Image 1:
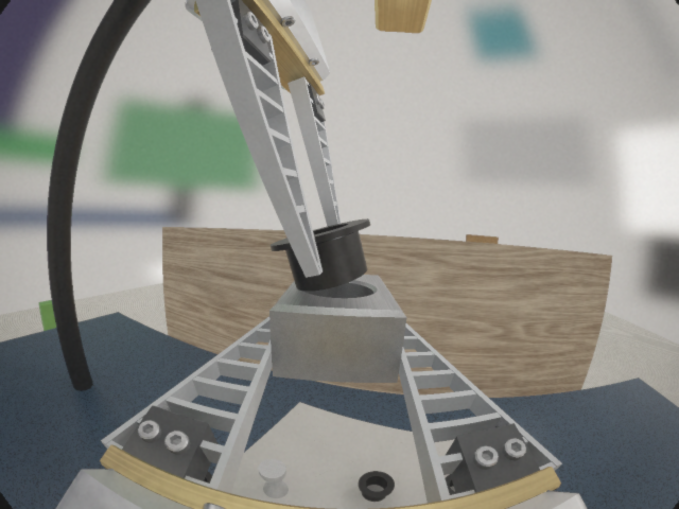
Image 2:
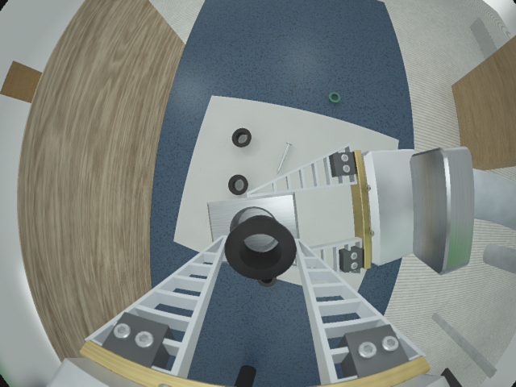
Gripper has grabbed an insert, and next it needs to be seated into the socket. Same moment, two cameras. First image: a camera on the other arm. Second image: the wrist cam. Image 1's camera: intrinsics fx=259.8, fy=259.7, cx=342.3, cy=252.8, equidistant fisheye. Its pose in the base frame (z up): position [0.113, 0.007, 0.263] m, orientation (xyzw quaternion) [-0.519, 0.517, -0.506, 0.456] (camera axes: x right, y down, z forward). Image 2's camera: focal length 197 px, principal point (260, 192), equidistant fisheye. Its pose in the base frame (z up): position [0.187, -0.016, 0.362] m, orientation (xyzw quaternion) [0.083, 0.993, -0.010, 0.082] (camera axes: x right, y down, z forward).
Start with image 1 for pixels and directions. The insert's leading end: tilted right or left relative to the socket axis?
Right

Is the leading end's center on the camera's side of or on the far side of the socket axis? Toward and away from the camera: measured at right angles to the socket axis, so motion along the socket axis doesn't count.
Camera's side

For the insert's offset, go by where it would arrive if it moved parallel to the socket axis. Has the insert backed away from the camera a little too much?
No

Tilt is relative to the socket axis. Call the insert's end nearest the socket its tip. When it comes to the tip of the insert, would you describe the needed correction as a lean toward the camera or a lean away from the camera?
Toward

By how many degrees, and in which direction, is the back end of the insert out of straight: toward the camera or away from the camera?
3°, toward the camera

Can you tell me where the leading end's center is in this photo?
(331, 277)

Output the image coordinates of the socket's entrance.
(337, 286)

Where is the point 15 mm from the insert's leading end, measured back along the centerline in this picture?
(321, 238)

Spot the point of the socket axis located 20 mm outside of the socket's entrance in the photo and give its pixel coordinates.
(340, 236)

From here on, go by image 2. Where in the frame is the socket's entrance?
(254, 231)

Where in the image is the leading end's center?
(261, 236)

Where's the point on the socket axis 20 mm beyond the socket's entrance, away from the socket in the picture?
(248, 238)

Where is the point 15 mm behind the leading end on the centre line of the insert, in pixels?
(260, 249)

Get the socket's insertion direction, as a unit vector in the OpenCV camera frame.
[0.12, 0.01, 0.99]

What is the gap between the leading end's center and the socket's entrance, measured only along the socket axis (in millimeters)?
4.9 mm

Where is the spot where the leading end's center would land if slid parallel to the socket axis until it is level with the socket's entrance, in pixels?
(262, 234)

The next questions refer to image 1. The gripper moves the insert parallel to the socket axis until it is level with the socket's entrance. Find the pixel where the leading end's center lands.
(331, 289)

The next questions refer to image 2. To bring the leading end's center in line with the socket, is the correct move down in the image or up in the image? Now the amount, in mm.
Up, 1.9 mm

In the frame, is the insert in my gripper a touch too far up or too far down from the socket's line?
down
